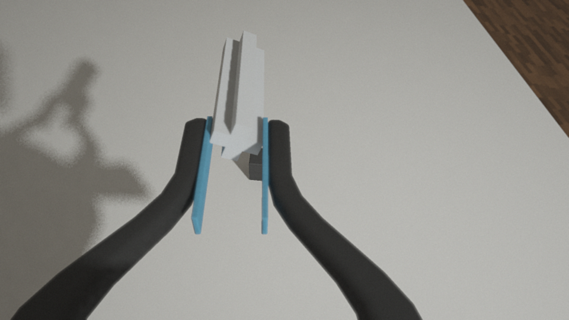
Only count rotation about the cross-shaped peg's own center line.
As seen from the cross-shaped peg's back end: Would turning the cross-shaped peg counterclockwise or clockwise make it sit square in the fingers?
counterclockwise
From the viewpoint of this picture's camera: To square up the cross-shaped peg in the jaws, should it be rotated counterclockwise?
yes
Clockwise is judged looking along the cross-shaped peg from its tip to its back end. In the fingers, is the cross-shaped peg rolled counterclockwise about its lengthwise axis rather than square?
yes
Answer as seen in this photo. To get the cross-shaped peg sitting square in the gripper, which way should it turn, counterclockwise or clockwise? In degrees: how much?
20 degrees counterclockwise
